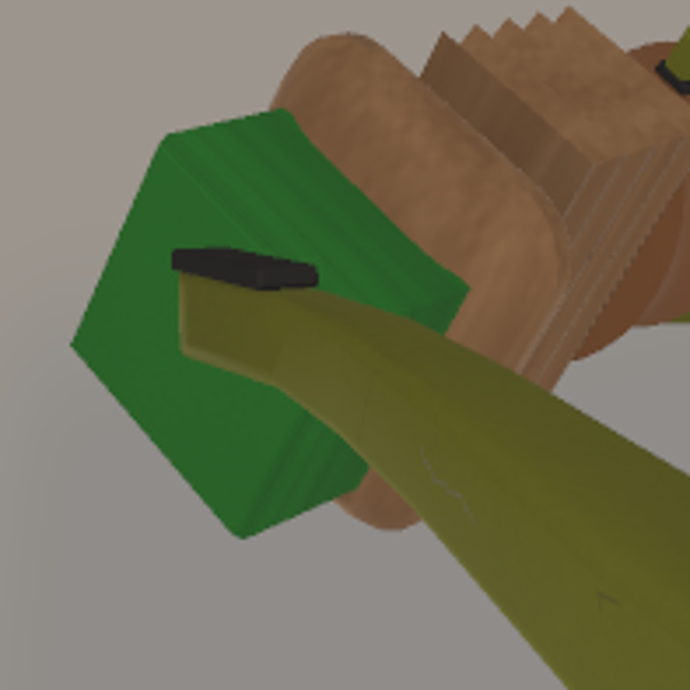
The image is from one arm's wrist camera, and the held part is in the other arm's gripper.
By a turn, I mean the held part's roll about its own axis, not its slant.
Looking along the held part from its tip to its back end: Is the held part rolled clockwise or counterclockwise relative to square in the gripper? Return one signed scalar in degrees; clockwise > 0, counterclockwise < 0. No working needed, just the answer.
-3
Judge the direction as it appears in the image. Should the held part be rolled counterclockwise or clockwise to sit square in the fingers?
Clockwise
